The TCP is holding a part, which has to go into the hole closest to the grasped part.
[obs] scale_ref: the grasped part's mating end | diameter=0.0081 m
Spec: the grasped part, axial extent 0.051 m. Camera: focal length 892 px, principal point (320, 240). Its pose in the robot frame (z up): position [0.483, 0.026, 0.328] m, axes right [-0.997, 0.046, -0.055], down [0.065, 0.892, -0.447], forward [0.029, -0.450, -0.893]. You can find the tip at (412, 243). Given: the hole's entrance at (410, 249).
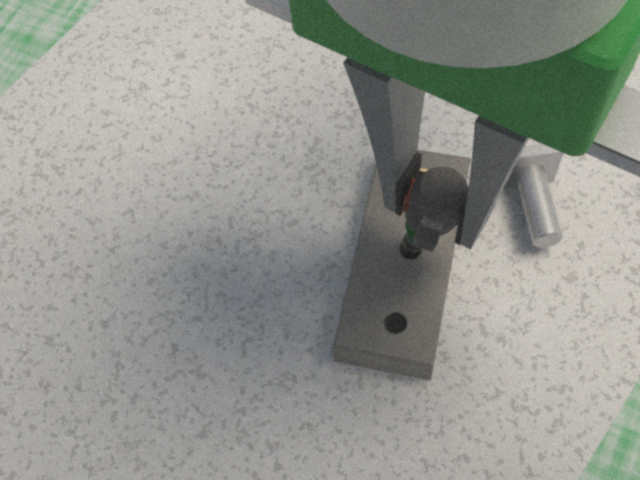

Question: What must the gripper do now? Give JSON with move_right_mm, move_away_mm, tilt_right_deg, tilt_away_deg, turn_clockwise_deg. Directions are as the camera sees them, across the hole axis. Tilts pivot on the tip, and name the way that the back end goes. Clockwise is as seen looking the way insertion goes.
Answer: {"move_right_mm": -0.6, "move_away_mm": -1.2, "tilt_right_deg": -10, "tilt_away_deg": 4, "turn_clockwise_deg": 0}
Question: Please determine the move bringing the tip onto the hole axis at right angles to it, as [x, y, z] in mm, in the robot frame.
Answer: [0.8, 1.1, 0.0]
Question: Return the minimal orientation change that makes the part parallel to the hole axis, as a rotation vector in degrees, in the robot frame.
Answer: [6, 10, 0]
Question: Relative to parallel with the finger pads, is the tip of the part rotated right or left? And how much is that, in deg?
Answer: Left, 11.1°
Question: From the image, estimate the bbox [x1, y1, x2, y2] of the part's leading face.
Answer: [402, 233, 422, 252]
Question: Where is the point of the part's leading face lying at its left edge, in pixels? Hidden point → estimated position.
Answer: (402, 241)
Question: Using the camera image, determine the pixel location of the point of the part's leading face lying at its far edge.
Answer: (413, 234)
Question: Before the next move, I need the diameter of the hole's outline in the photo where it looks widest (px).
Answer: 22 px
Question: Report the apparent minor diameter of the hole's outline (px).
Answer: 19 px
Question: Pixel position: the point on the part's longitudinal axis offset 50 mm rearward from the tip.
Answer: (444, 189)
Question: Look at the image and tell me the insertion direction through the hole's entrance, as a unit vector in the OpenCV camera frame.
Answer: [0.05, 0.45, 0.89]
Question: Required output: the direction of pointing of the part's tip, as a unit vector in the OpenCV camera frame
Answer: [-0.12, 0.36, 0.93]
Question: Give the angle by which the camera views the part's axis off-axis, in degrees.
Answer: 24.6°
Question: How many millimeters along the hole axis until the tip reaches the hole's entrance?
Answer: 3 mm
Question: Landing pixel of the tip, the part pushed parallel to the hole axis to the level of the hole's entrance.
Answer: (412, 246)
